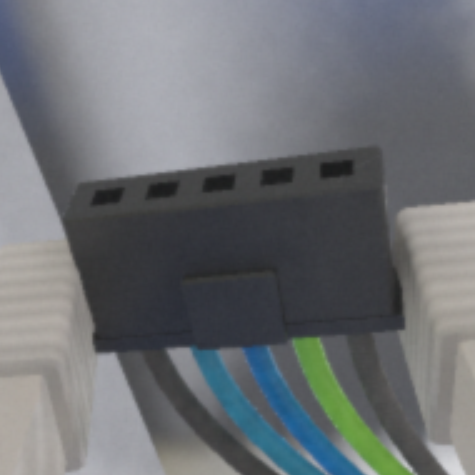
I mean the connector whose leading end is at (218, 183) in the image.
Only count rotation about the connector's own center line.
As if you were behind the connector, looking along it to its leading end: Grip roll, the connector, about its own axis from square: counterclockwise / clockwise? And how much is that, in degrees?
8° counterclockwise
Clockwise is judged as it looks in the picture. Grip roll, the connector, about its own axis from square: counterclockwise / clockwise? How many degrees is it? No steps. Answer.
8° clockwise
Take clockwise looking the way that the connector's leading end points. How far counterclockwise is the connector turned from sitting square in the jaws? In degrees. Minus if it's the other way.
+8
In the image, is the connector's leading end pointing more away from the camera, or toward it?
toward
